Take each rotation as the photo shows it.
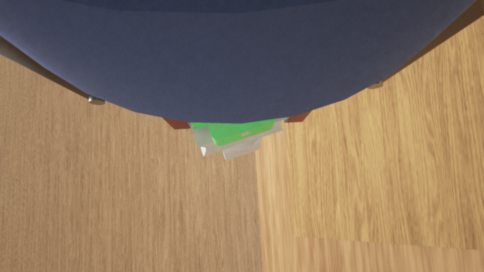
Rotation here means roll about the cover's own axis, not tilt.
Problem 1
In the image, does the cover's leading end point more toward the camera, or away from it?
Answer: Away
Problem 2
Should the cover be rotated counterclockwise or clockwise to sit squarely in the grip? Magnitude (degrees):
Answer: Clockwise, 15°
